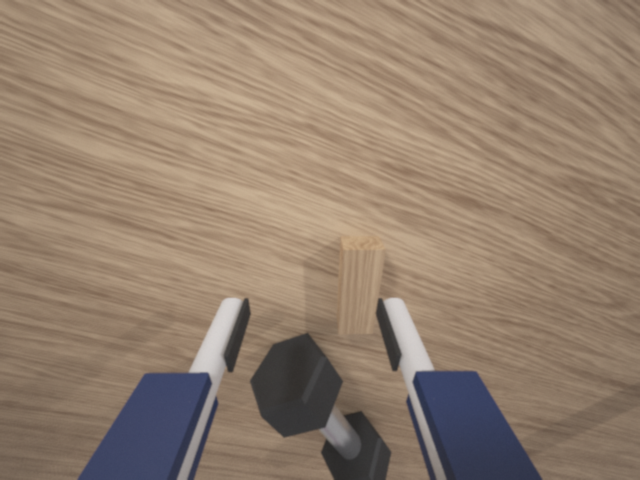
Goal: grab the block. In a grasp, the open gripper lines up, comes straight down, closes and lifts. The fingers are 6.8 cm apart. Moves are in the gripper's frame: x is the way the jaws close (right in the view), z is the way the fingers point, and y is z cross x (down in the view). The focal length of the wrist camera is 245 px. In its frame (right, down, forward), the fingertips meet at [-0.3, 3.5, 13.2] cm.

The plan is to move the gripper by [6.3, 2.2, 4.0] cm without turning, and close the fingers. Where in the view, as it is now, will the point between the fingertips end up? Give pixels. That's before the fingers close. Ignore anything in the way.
[400, 289]

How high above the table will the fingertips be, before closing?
1.1 cm

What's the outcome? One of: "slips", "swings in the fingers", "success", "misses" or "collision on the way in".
collision on the way in

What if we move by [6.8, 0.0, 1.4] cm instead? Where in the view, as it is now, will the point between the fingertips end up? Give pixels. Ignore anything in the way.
[429, 289]

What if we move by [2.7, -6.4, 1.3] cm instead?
[372, 182]

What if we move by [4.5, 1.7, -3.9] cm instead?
[415, 399]

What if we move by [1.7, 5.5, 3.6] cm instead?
[335, 325]

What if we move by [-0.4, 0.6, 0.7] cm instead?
[307, 305]

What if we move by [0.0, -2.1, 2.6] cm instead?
[314, 247]

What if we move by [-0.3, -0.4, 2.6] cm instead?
[309, 270]
